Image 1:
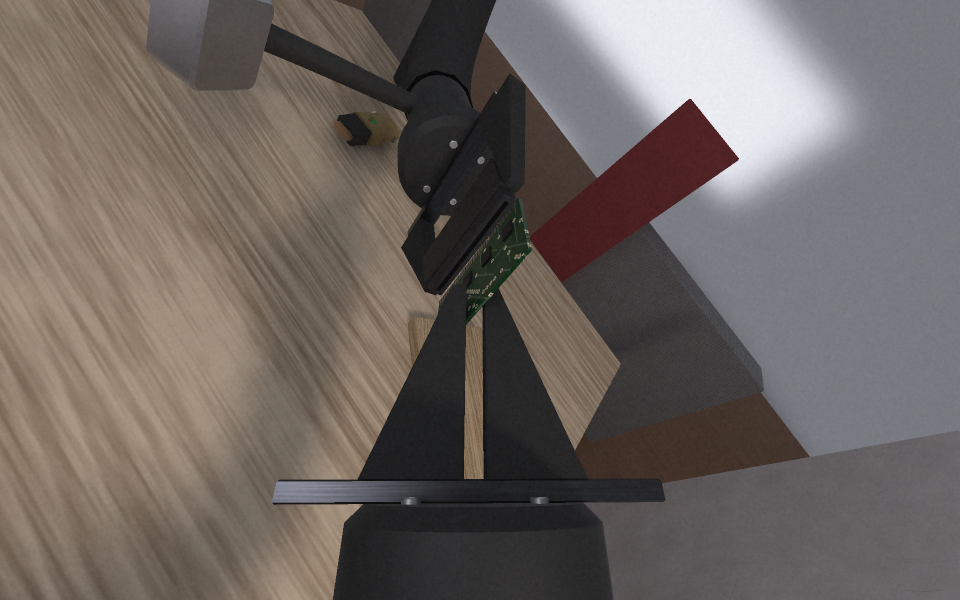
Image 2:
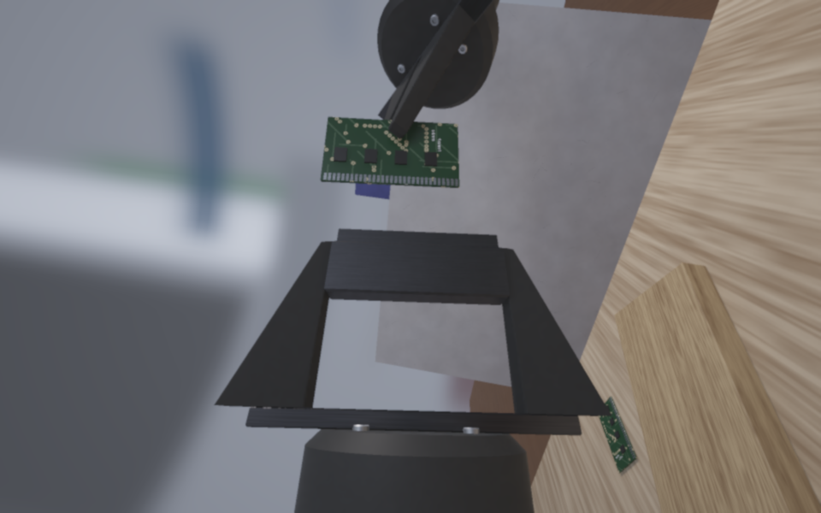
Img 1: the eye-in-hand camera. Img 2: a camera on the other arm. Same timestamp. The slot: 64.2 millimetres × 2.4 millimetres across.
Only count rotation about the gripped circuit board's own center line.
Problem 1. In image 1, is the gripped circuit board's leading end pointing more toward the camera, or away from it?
away
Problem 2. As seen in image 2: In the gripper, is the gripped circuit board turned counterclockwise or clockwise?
counterclockwise
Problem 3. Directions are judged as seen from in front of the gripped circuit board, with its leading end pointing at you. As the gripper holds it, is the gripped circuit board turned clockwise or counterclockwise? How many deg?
29° counterclockwise
